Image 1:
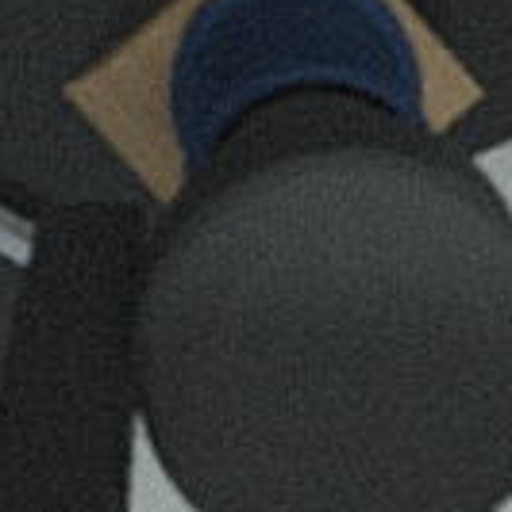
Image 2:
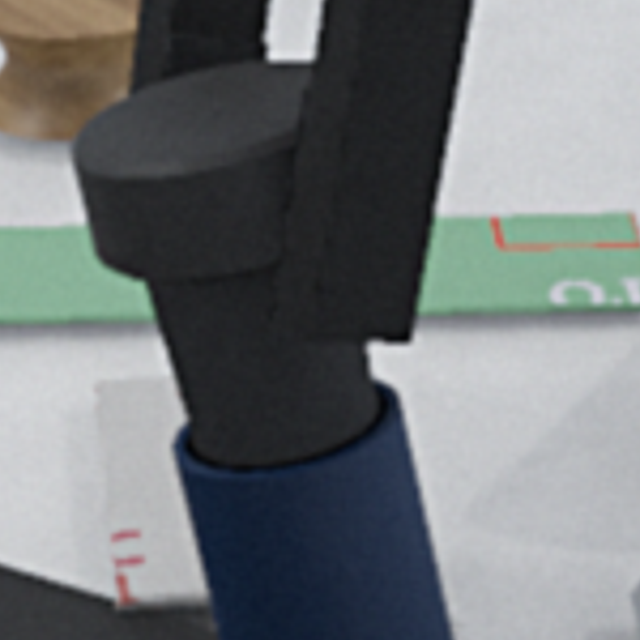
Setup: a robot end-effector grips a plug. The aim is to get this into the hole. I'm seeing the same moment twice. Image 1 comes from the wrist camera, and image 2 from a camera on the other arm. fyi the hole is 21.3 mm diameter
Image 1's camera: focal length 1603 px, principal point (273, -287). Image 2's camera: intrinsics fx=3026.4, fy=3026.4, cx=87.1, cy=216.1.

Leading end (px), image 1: (318, 199)
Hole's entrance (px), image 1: (316, 198)
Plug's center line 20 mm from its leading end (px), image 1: (335, 287)
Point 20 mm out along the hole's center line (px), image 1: (333, 286)
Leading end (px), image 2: (285, 421)
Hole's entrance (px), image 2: (286, 423)
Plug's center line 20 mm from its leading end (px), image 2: (242, 240)
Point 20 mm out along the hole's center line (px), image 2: (243, 242)
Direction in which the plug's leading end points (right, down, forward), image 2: [0.23, 0.92, 0.33]
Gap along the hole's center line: 0.2 mm
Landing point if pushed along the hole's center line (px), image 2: (285, 423)
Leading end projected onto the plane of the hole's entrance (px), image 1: (317, 198)
